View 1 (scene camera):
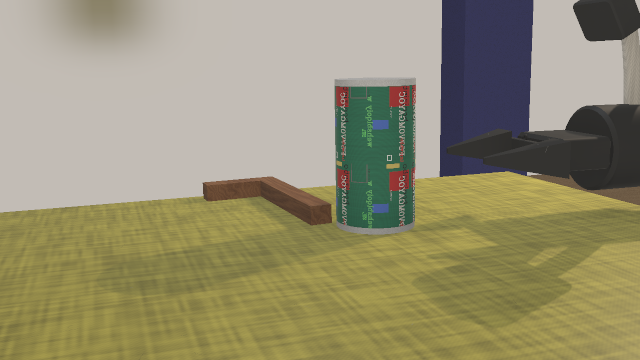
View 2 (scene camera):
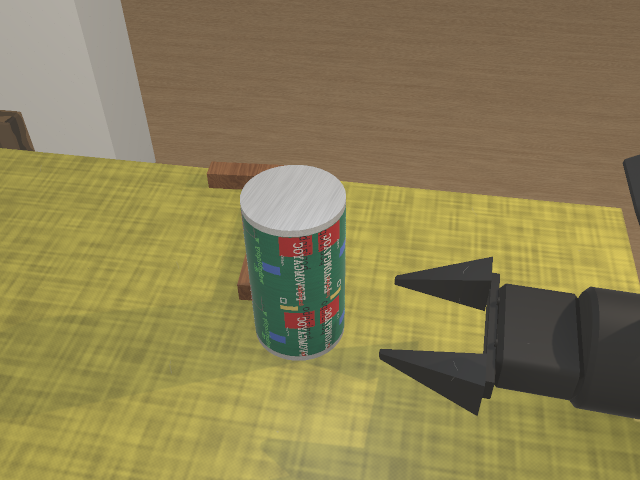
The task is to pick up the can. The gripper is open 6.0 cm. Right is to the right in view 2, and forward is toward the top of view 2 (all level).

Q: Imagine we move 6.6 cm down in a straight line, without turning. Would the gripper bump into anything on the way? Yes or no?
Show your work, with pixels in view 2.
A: Path of the gripper's tip: [387, 314] to [382, 377]
Height above the table: 5.9 cm to -0.7 cm
After 2.2 cm, the body of the gripper hits the table at [560, 403].
Answer: Yes
